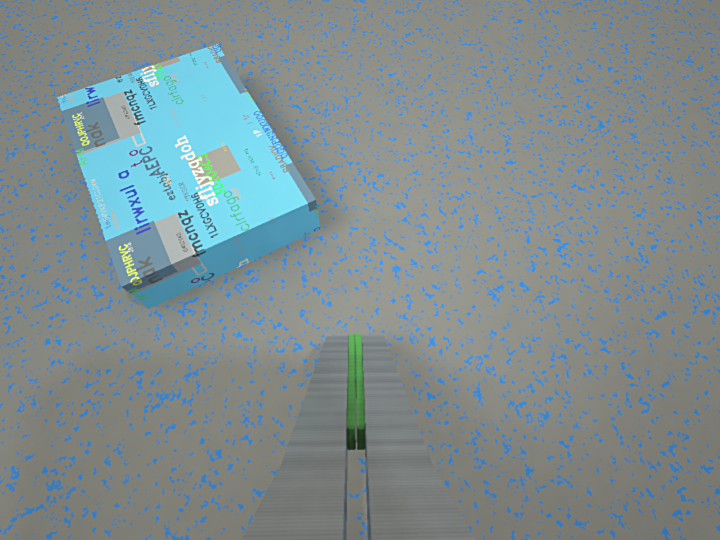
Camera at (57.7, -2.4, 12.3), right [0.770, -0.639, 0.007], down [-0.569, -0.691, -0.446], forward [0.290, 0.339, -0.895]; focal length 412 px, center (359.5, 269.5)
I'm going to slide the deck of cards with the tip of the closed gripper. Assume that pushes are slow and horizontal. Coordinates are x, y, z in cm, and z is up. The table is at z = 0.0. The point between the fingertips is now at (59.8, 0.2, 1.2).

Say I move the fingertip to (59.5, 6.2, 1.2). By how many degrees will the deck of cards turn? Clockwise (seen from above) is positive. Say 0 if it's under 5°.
0

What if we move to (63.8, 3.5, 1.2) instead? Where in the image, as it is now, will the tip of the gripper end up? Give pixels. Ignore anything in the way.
(385, 194)

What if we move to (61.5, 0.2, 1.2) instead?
(401, 305)

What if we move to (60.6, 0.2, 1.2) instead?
(376, 326)

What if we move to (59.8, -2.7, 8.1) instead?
(532, 363)
